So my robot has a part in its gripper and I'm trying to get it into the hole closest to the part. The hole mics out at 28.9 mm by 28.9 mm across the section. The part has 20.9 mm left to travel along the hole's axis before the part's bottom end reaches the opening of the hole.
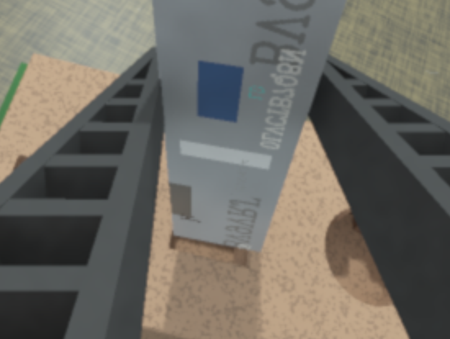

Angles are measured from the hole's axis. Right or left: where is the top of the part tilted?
left

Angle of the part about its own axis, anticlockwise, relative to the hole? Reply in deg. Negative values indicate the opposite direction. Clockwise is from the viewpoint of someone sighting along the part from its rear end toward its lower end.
-1

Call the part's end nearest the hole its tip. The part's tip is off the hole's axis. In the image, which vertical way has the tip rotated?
Down

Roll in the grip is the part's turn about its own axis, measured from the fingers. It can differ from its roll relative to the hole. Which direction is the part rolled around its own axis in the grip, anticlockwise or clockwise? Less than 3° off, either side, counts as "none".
Clockwise

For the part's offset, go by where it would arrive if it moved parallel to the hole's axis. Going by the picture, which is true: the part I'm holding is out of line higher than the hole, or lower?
lower

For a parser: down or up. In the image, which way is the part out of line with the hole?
down
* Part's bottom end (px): (223, 201)
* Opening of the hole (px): (214, 217)
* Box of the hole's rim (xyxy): [169, 172, 254, 265]
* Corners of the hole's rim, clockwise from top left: (183, 172), (254, 189), (246, 265), (169, 247)
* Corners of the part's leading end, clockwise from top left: (190, 156), (269, 170), (260, 252), (173, 234)
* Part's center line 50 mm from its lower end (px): (232, 127)
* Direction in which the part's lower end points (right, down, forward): [0.01, 0.62, 0.79]
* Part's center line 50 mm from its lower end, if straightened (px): (267, 139)
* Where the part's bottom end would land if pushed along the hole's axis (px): (210, 219)
